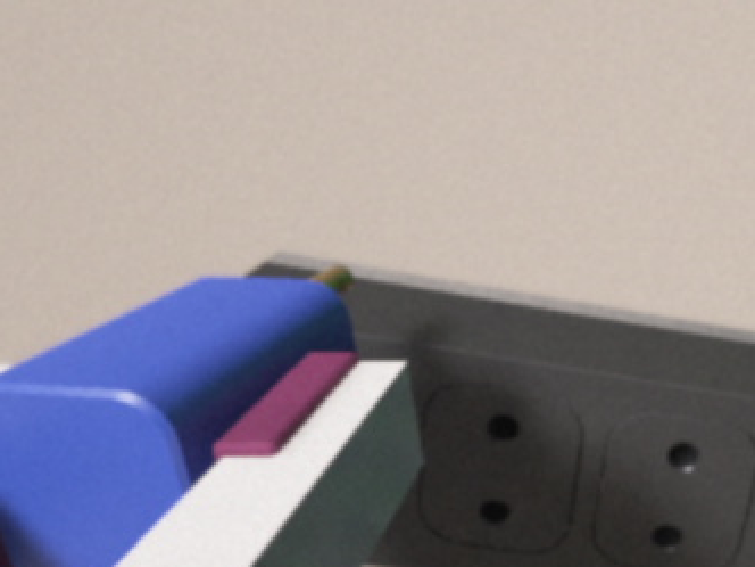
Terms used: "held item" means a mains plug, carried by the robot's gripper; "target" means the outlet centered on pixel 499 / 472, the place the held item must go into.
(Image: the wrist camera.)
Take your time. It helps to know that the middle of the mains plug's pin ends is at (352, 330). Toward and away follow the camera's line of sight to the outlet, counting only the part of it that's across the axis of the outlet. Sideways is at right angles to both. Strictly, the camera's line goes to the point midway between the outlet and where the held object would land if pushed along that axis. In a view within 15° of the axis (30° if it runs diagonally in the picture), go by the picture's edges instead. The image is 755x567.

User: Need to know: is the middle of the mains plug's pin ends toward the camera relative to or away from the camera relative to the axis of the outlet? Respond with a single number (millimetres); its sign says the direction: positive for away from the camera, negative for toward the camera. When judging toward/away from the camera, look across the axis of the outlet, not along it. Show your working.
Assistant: Leading end at (352, 330), outlet at (499, 472)
Gap along the axis ≈ 6.3 mm
Pushed straight in, it lands at (367, 315)
Its miss has a component of 75.5 px toward the camera
Scale that way ≈ 4.77 px/mm
Offset = 75.5 / 4.77 = 15.8 mm
Answer: -15.8
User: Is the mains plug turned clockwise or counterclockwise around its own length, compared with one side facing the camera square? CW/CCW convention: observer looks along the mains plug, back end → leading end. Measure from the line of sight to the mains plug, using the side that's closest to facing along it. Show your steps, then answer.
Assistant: Across its leading end, its midline runs from (340, 264) to (363, 393)
Square to the camera, that would run from (303, 275) to (399, 384)
So it's rolled about 35° clockwise
Answer: Clockwise
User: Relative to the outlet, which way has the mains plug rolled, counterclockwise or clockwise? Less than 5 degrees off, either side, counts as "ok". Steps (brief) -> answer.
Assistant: Across its leading end, its midline runs from (340, 264) to (363, 393)
Matched to the outlet, that would run from (353, 266) to (351, 391)
So it's rolled about 11° counterclockwise
Answer: Counterclockwise
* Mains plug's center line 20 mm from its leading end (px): (273, 388)
